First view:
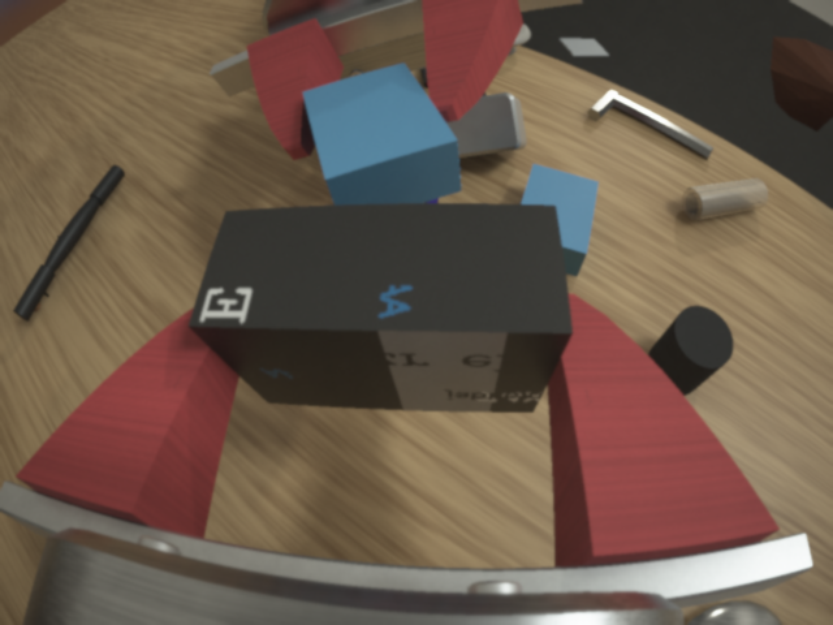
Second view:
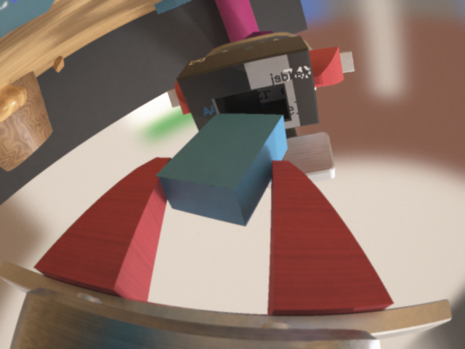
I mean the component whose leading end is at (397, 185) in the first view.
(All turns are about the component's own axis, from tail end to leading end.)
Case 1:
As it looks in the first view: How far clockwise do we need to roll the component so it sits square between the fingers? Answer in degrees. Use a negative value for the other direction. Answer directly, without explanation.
-12
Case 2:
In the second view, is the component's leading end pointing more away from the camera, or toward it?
away
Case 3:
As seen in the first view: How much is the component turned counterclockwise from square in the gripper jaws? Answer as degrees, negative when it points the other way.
-12
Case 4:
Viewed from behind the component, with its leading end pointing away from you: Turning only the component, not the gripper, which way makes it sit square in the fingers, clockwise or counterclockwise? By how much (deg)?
12 degrees clockwise
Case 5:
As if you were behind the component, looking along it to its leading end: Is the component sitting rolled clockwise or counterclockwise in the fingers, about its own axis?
counterclockwise
